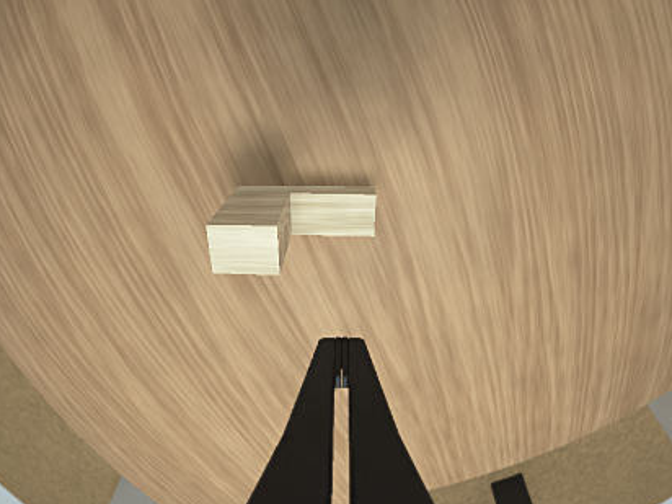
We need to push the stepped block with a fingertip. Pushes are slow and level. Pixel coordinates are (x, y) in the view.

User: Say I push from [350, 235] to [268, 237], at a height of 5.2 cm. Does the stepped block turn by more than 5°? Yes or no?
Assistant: No
